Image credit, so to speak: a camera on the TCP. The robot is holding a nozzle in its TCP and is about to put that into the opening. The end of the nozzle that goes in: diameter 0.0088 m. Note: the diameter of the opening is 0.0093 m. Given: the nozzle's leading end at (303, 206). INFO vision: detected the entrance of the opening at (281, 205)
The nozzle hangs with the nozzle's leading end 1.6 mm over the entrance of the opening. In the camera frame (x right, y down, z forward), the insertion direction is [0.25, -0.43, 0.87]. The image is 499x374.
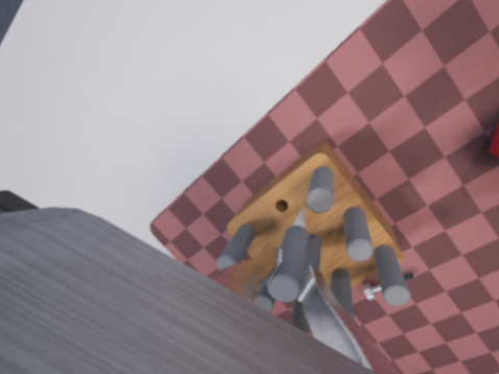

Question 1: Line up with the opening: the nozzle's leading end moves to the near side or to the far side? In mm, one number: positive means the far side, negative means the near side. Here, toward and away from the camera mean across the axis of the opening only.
5.4
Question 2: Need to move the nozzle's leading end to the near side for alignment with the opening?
no
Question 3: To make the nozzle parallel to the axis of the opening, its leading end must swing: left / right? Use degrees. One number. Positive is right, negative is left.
0
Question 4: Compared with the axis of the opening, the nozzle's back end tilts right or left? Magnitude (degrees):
0 deg
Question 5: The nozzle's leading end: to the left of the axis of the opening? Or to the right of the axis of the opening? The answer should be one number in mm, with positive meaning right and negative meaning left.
14.5
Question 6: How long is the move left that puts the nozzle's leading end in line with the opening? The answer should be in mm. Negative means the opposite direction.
14.5
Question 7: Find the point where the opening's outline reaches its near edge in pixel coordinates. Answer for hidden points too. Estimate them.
(283, 199)
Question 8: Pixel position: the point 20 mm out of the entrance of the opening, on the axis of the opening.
(277, 216)
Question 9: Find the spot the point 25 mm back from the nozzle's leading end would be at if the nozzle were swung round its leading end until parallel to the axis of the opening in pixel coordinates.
(300, 220)
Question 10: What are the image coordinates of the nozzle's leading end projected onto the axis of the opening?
(281, 206)
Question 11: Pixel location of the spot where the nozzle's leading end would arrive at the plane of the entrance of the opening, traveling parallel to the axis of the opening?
(304, 205)
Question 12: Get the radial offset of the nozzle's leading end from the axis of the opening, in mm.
15.5
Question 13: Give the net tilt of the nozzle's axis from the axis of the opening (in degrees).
0
